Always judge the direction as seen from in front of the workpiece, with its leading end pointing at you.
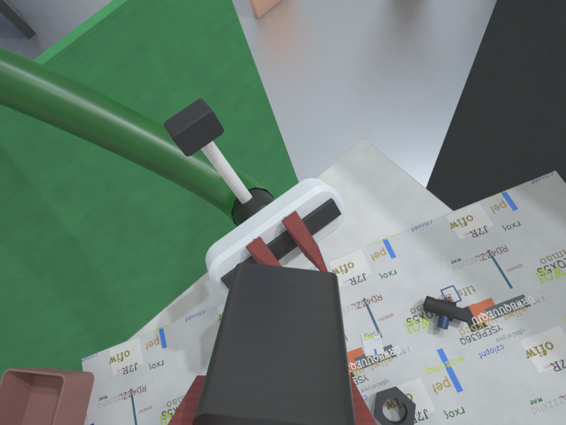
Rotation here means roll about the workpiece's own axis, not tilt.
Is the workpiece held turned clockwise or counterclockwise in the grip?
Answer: Counterclockwise
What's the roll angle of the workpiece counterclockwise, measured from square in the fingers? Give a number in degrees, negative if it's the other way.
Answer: 6
